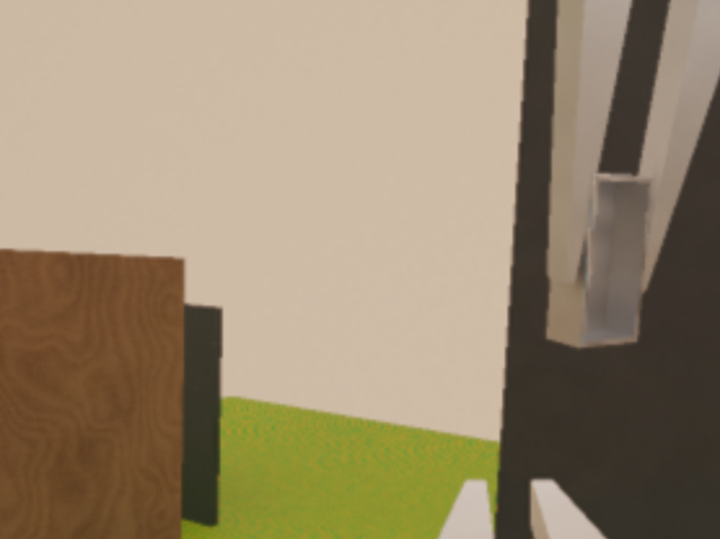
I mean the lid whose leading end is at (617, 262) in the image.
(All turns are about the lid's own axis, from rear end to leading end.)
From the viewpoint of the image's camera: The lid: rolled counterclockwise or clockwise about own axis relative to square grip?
Counterclockwise
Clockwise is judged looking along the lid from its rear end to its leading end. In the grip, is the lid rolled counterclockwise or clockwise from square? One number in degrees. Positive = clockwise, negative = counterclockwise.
8.2
